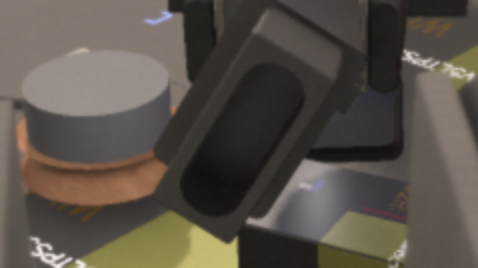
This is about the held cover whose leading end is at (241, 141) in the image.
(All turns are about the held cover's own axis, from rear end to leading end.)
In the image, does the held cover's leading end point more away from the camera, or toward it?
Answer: toward
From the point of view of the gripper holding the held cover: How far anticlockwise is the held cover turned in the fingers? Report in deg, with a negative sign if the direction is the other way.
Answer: 32
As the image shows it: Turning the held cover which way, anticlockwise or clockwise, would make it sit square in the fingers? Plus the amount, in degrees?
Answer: anticlockwise, 32 deg
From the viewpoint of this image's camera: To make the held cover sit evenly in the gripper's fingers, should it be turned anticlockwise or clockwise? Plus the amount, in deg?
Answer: anticlockwise, 32 deg
